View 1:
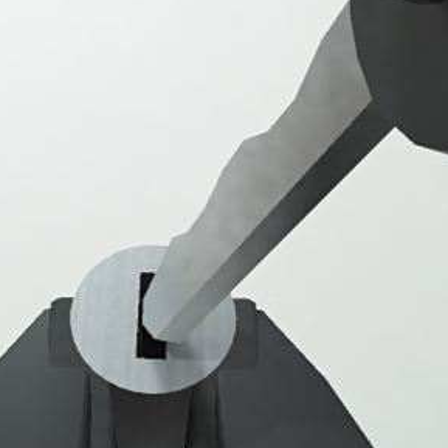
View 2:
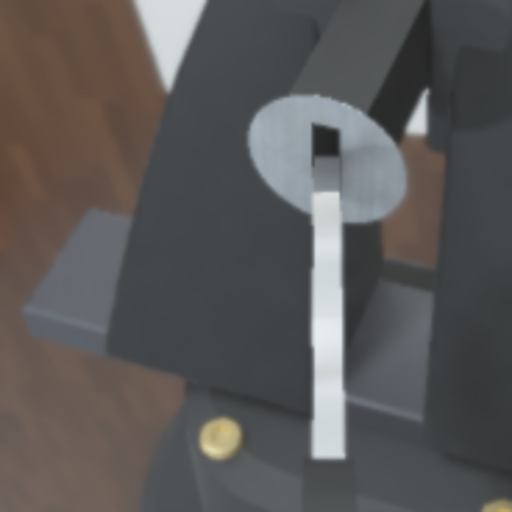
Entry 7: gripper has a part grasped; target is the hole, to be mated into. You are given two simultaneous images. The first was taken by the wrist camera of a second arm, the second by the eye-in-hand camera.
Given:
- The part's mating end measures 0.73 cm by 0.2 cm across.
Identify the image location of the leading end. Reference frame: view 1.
(154, 313)
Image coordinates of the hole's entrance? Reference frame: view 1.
(152, 314)
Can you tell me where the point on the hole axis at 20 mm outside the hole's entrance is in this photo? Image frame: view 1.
(152, 151)
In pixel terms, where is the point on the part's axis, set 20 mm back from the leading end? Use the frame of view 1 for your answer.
(278, 167)
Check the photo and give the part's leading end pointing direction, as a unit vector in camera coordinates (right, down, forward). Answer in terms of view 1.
[-0.31, 0.51, 0.80]
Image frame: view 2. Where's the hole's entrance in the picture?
(326, 161)
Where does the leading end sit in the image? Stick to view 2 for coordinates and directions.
(326, 167)
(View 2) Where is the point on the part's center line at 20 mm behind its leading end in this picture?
(328, 373)
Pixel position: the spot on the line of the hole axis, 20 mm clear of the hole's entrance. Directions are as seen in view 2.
(228, 352)
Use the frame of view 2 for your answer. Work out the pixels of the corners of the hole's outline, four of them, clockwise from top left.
(311, 121), (341, 129), (340, 199), (313, 192)
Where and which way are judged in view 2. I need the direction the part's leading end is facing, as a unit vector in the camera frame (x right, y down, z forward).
[0.02, -0.81, 0.59]
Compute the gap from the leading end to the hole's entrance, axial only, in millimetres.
0
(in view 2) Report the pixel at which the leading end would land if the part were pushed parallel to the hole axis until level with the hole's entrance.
(328, 163)
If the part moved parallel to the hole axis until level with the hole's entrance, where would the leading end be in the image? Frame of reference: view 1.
(154, 316)
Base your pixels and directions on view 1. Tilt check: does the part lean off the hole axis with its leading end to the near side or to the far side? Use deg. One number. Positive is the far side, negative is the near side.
1
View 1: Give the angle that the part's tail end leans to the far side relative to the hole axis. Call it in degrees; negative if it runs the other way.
-1
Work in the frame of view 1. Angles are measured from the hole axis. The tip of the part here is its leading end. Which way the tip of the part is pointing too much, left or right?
It points too much to the left.
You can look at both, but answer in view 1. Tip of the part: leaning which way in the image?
Left
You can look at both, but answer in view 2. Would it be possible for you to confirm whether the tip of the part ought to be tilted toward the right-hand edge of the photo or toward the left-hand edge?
It ought to be tilted toward the right-hand edge.
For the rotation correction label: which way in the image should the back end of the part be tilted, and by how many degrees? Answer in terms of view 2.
Left, 20°
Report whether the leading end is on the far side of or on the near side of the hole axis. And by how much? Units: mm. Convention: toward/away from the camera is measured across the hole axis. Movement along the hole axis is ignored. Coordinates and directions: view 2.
0 mm
